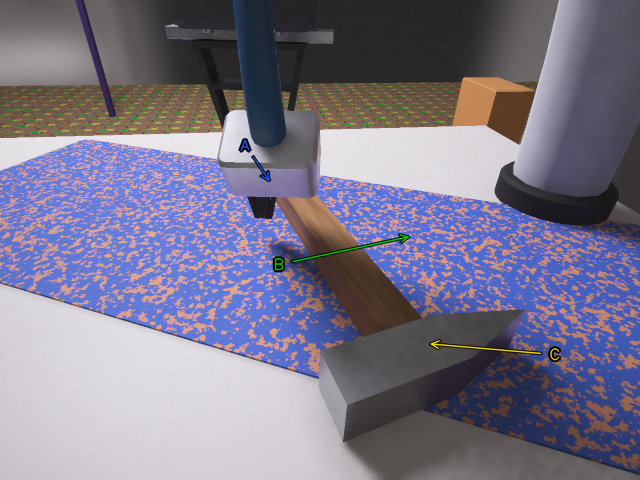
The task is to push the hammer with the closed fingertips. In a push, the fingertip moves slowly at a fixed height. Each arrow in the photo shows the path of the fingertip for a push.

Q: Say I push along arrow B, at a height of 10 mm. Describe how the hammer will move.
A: It slides, and turns clockwise by about 40° (seen from above).

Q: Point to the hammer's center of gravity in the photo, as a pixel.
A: (392, 333)
